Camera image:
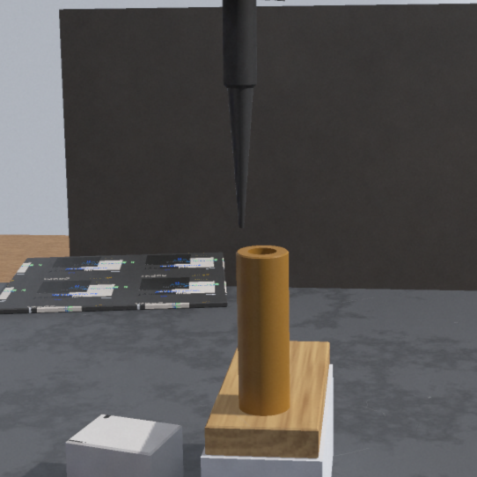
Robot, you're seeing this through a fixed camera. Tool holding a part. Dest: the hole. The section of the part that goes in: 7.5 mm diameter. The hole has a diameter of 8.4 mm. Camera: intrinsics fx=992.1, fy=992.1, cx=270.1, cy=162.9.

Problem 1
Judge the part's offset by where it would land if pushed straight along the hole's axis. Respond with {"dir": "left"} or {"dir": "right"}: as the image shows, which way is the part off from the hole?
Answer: {"dir": "left"}
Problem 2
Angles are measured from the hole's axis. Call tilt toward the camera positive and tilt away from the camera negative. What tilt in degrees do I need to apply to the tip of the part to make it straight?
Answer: -2.1°
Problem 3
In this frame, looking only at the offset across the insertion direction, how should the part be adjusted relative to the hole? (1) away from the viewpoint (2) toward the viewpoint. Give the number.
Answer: 2
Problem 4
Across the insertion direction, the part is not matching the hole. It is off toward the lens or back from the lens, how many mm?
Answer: Back from the lens, 3.1 mm.
